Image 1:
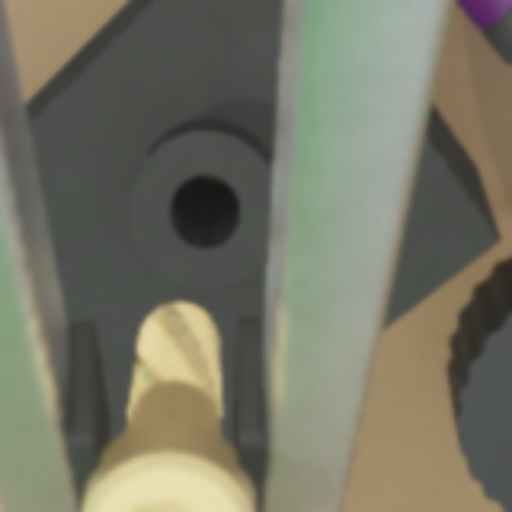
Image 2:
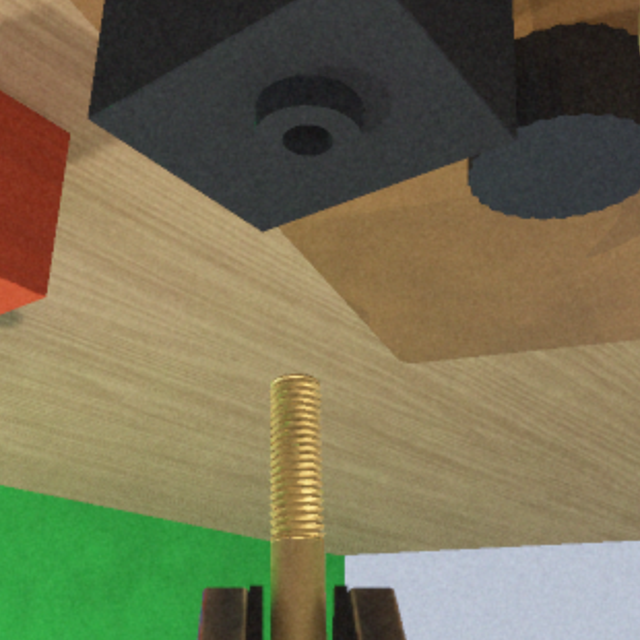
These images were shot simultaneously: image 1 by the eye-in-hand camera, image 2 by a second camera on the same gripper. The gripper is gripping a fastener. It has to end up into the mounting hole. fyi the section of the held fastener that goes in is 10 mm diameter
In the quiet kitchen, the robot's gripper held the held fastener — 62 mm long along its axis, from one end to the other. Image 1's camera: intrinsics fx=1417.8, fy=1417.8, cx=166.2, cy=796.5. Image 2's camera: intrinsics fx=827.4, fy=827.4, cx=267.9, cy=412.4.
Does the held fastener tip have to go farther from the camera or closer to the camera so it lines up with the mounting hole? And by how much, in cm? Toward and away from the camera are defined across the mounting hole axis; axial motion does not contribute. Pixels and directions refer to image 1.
Farther, 0.03 cm
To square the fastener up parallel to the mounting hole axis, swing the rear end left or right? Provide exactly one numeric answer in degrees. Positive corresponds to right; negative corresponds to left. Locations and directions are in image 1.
-2.3
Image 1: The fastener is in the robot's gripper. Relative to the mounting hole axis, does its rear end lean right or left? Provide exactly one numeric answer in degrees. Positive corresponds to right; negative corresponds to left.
2.3
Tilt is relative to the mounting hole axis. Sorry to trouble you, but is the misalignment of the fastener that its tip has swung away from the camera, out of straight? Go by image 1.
Yes
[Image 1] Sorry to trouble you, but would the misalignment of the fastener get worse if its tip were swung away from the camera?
Yes
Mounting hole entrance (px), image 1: (205, 212)
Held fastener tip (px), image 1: (179, 341)
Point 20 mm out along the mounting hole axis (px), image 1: (196, 254)
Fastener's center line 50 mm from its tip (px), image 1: (170, 492)
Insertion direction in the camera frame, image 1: [0.08, -0.62, 0.78]
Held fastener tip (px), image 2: (295, 383)
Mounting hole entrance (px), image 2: (307, 140)
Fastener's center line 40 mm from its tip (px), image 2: (298, 592)
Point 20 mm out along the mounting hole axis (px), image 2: (303, 224)
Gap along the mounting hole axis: 5.46 cm
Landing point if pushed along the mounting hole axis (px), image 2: (308, 139)
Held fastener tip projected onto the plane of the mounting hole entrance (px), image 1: (205, 210)
